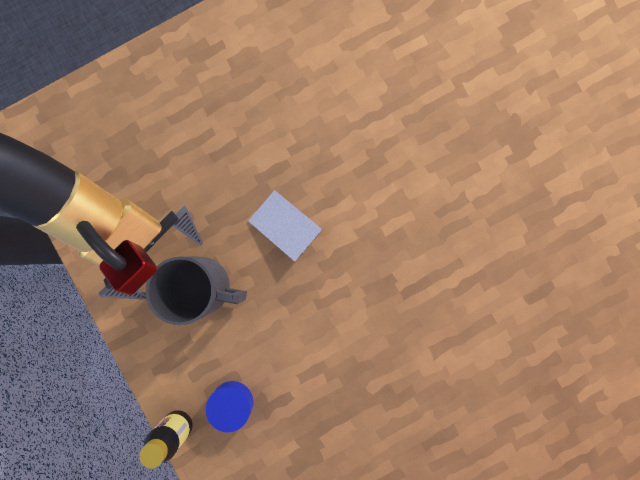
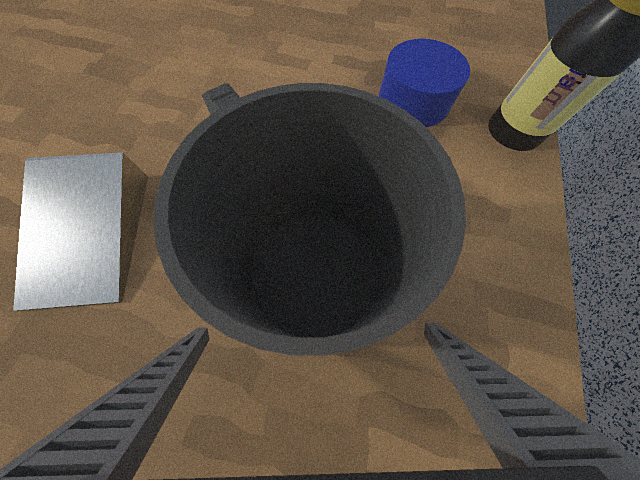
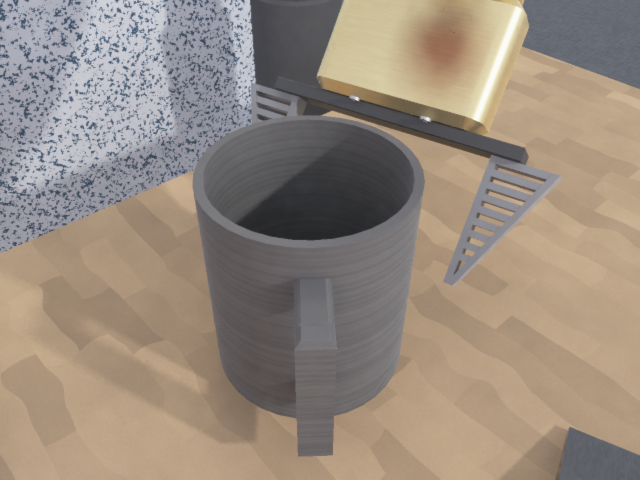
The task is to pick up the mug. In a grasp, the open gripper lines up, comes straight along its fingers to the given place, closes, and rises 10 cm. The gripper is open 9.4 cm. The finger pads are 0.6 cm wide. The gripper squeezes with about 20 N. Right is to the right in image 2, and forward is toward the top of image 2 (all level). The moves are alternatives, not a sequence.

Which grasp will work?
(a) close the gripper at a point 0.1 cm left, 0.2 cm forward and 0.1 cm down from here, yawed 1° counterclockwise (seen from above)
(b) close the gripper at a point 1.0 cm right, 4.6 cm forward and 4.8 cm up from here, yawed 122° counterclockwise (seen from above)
(b)

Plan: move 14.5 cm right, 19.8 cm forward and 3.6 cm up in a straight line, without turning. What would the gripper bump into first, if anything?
The mug
